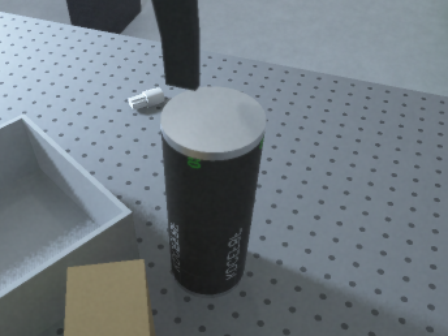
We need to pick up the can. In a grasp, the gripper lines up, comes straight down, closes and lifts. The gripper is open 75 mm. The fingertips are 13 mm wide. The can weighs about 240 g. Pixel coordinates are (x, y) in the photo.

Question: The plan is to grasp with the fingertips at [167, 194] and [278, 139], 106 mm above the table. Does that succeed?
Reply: Yes.
